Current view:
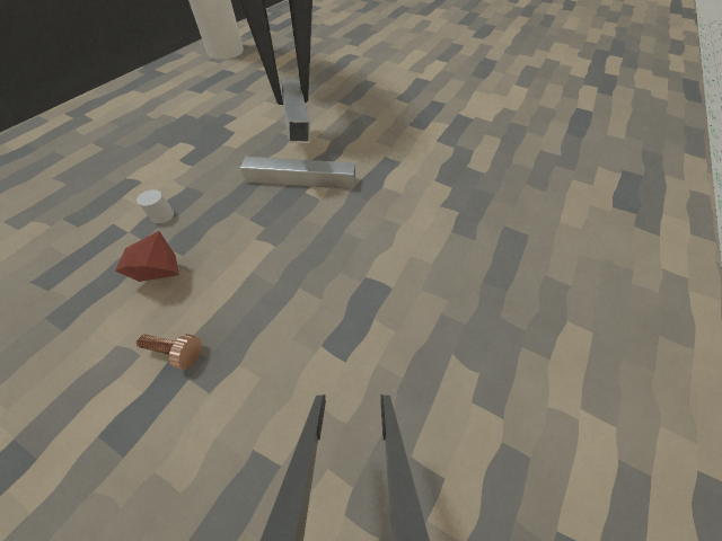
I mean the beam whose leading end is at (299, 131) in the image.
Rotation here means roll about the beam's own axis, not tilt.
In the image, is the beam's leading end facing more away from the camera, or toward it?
toward
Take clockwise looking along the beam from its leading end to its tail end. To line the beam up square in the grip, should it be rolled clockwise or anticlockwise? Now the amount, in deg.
anticlockwise, 7 degrees
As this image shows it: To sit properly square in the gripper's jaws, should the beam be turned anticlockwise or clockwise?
anticlockwise
